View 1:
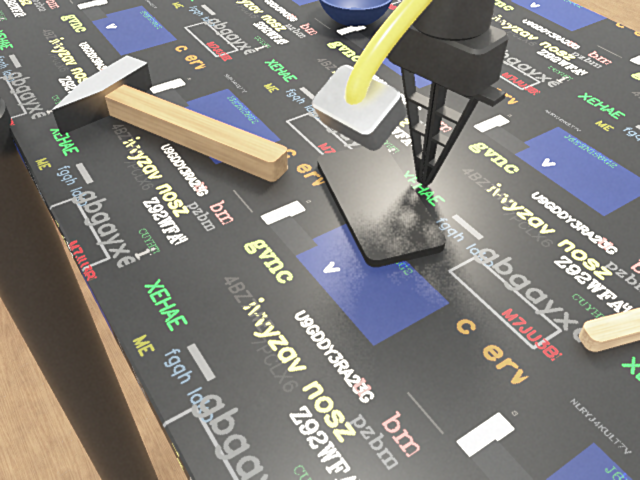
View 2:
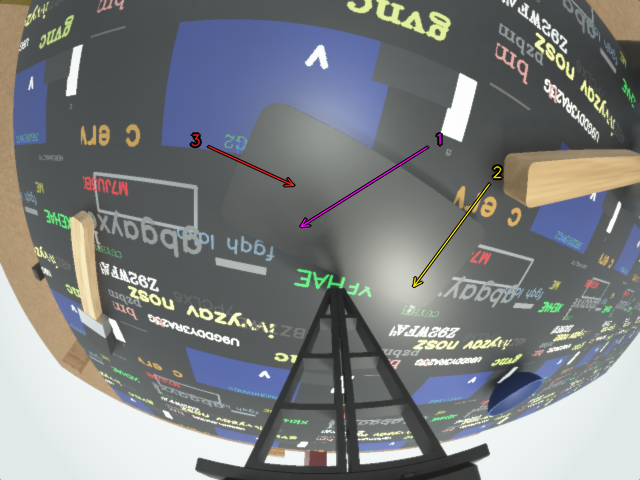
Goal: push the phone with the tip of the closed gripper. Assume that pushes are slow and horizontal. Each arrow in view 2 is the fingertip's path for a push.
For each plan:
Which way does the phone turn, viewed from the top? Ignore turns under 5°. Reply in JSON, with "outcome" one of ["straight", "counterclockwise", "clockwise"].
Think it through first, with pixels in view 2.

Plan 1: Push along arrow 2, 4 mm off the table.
Center of mass: (365, 221)
Path: (489, 184) to (413, 286)
Looking along the push, its line passes 54 mm left of the center of mass.
Pushing on the left turns it clockwise.
Answer: {"outcome": "clockwise"}
